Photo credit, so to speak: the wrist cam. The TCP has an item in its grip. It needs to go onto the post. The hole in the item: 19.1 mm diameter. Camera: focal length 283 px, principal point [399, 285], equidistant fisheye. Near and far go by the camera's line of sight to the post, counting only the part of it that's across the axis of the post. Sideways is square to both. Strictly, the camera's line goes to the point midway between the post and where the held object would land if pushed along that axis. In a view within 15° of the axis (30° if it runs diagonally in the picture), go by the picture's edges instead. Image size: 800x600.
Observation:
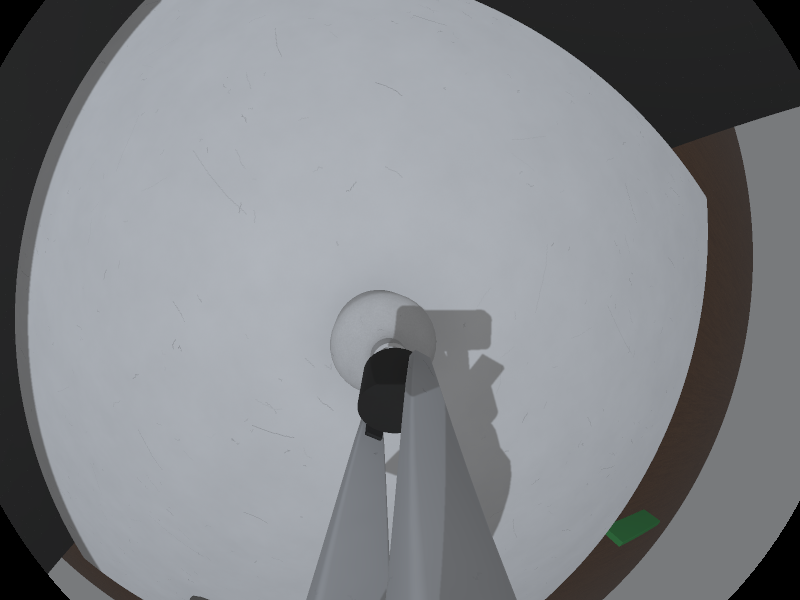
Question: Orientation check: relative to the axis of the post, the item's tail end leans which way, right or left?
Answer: left
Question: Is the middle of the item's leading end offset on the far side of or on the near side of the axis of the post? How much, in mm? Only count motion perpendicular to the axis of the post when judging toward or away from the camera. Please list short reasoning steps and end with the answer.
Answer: Leading end at [395, 374], post at [391, 361]
Gap along the axis ≈ 27.2 mm
Pushed straight on, it lands at [386, 353]
Its miss has a component of 8.9 px to the near side
Scale that way ≈ 2.14 px/mm
Offset = 8.9 / 2.14 = 4.2 mm
Final answer: near side, 4.2 mm
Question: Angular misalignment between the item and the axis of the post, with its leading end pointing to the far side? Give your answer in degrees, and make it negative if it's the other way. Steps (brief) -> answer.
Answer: Leading end at [395, 374]
10 mm back along its center line: [395, 392]
If it were straight, that would be at [400, 384]
The difference has a component of 6.5 px to the far side
At about 2.84 px/mm, that's 6.5 / 2.84 = 2.3 mm
Its tail end leans asin(2.3 / 10) = 13° that way, so its leading end points to the near side
Final answer: -13
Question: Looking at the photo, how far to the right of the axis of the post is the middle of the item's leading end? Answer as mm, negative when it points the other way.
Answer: -0.6
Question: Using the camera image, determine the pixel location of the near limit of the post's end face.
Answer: [383, 344]
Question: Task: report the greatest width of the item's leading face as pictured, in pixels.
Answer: 64 px
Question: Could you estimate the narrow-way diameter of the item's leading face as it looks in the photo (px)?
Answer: 50 px
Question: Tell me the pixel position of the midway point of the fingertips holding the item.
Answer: [394, 385]
